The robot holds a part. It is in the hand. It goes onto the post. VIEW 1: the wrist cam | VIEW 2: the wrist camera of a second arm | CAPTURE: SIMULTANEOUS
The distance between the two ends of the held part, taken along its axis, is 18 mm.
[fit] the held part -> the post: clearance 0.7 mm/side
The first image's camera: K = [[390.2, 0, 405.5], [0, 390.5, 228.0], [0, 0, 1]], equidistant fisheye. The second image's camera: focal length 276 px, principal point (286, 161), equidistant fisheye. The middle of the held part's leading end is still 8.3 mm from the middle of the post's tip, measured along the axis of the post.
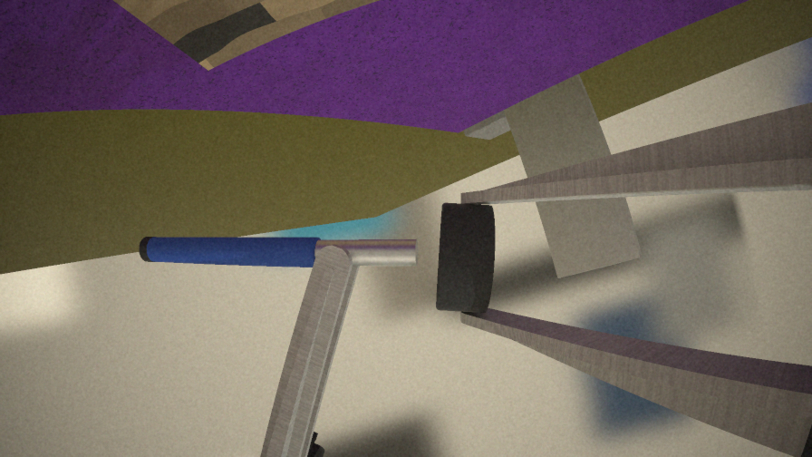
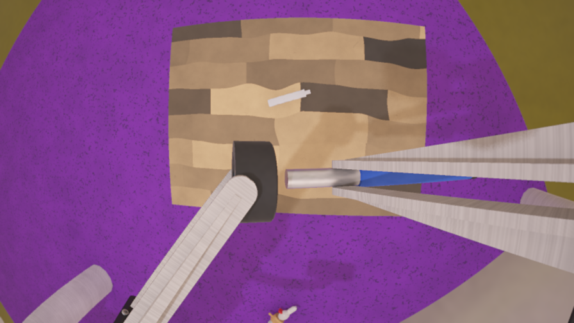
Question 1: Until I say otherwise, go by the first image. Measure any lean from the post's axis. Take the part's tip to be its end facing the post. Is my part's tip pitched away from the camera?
No.

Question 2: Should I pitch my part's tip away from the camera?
Yes.

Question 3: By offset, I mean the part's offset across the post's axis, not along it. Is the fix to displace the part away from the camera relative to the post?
Yes

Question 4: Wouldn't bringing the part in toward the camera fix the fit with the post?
No
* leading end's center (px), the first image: (439, 256)
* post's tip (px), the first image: (416, 252)
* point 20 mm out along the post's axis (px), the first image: (471, 252)
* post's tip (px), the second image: (286, 178)
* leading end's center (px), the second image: (269, 181)
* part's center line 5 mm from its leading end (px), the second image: (259, 181)
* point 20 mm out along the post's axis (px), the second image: (245, 180)
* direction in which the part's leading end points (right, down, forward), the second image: [0.97, 0.00, 0.24]
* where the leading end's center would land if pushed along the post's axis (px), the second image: (286, 181)
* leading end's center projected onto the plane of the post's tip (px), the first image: (416, 256)
